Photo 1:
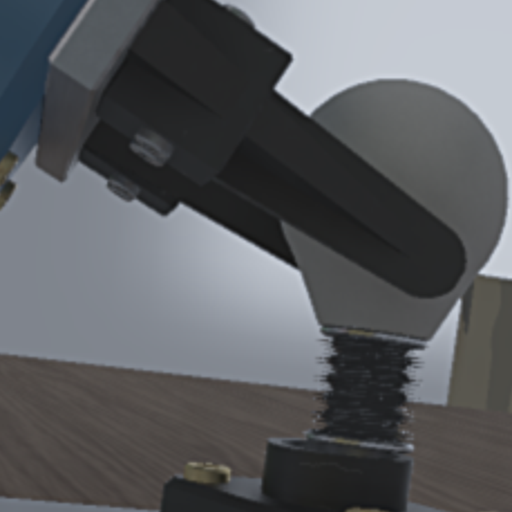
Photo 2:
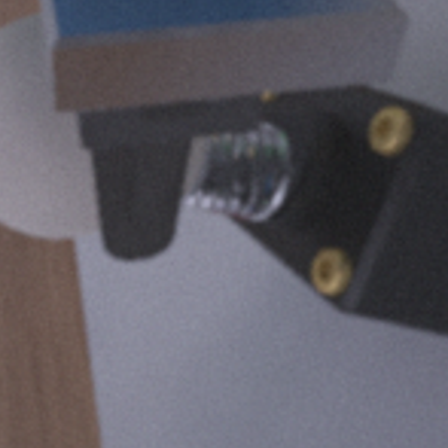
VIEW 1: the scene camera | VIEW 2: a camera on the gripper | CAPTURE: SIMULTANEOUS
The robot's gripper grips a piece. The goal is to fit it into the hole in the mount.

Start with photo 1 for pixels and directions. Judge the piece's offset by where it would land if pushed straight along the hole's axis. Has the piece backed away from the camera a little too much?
Yes
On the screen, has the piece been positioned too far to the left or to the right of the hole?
It has been positioned too far to the right.
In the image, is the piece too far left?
No
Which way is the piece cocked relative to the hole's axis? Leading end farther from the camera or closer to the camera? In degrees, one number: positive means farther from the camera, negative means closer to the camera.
-3
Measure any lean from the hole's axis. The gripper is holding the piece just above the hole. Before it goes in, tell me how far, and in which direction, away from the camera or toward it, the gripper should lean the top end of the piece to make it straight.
3 degrees, toward the camera
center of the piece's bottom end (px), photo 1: x=358, y=446
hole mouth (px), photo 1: x=340, y=449
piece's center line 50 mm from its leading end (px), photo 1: x=405, y=114
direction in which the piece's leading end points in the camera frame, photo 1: [-0.14, 0.99, -0.06]
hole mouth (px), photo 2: x=274, y=159
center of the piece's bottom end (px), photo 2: x=264, y=174
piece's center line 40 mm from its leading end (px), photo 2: x=47, y=122
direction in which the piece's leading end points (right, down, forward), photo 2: [0.90, 0.22, 0.38]
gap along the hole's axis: 0.6 mm
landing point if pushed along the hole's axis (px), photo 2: x=267, y=174
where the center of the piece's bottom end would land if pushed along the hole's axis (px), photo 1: x=358, y=450
